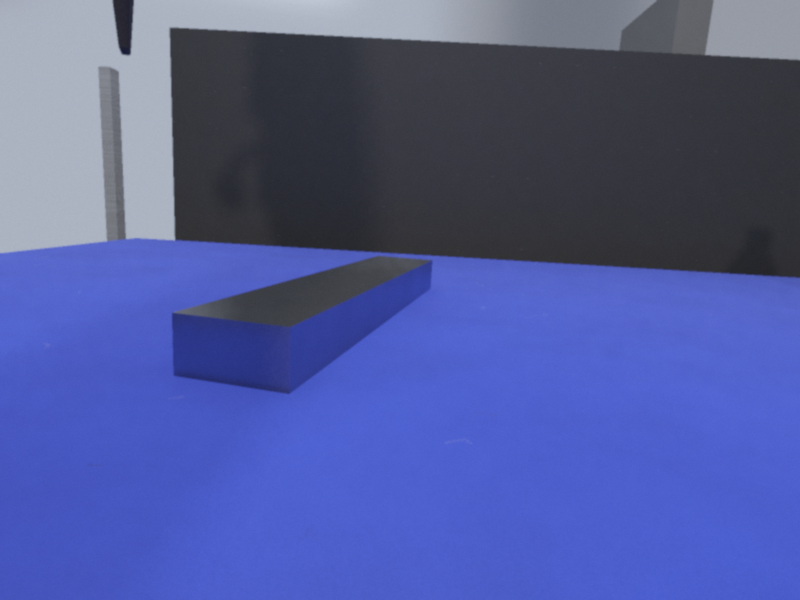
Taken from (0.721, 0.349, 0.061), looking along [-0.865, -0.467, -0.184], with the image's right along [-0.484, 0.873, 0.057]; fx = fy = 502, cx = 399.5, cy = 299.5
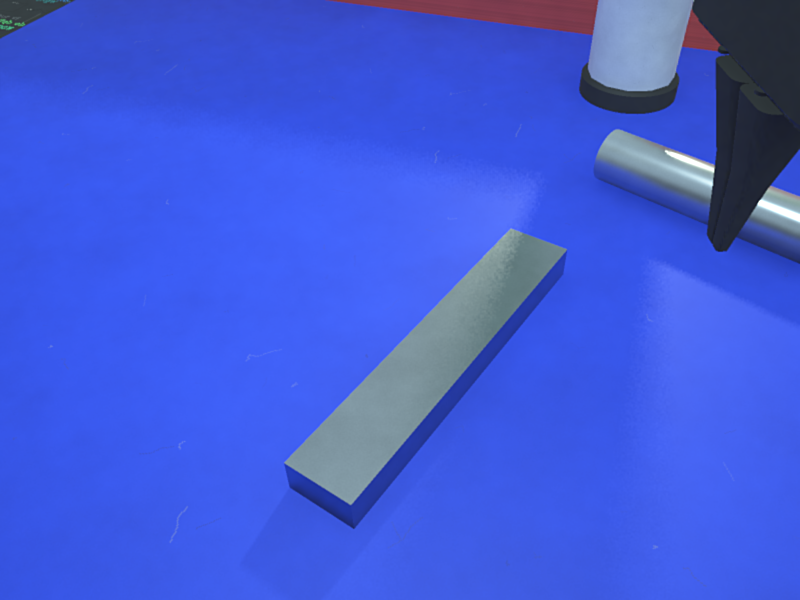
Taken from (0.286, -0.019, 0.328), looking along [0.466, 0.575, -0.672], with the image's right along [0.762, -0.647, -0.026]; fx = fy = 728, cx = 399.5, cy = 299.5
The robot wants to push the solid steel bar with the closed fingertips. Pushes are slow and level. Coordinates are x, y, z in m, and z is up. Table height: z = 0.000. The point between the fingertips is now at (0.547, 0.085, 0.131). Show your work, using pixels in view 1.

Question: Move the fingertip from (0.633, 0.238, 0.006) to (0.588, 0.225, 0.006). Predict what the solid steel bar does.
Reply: Center of mass: (352, 295)
Path: (189, 398) to (269, 353)
Looking along the push, its line passes 0.001 m right of the center of mass.
That leaves almost no lever to turn it.
Answer: It slides along with almost no turn.
